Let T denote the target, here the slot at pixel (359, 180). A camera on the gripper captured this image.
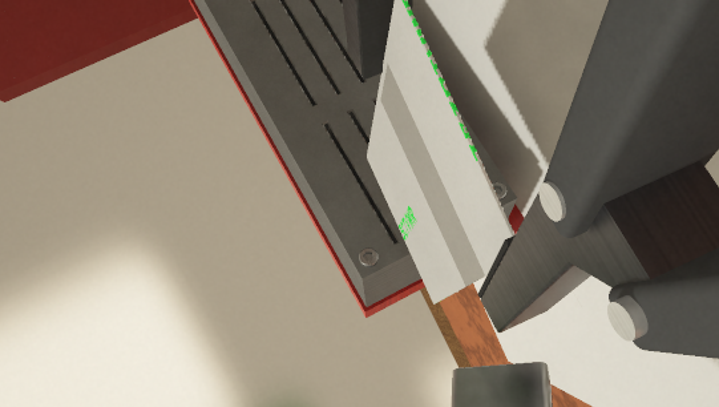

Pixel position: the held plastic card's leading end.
(401, 230)
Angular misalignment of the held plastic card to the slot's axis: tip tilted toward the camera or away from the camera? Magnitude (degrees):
Away, 11°
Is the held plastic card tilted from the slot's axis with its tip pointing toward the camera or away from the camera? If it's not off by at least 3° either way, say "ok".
Away
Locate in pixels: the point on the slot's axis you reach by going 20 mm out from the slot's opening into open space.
(356, 150)
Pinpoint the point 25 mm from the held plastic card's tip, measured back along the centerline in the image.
(411, 210)
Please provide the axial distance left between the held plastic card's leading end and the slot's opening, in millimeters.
11 mm
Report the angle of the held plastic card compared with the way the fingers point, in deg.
12°
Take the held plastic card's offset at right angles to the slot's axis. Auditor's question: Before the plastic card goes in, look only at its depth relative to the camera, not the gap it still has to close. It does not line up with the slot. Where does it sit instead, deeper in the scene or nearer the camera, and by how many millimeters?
Nearer the camera, 25 mm
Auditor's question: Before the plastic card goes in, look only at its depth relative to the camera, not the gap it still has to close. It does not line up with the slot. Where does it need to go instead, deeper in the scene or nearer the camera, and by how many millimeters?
Deeper in the scene, 25 mm
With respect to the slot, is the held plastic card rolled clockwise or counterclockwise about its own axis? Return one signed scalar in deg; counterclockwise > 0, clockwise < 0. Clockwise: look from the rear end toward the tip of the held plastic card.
-4
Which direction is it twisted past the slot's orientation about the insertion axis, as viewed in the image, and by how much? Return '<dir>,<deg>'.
clockwise,4
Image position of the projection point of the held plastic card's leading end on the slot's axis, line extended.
(358, 165)
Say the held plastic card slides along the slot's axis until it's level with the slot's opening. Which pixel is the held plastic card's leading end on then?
(400, 242)
